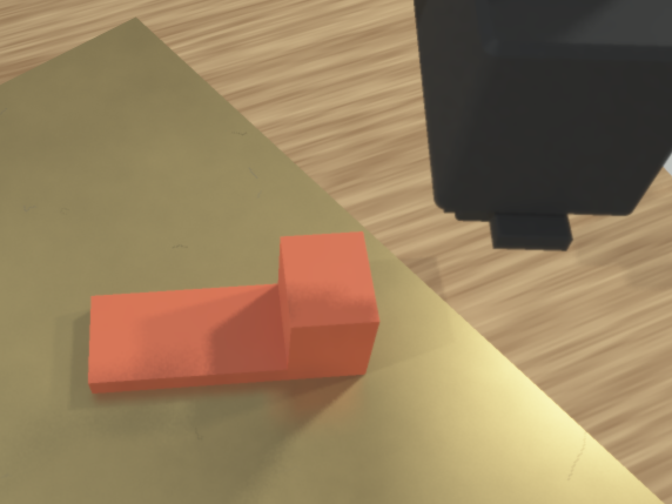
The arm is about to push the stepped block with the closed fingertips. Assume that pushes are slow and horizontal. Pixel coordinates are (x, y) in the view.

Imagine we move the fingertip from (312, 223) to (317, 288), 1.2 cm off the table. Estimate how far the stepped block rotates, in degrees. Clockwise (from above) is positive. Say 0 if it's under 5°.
26

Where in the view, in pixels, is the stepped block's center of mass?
(275, 318)

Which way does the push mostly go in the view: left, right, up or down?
down
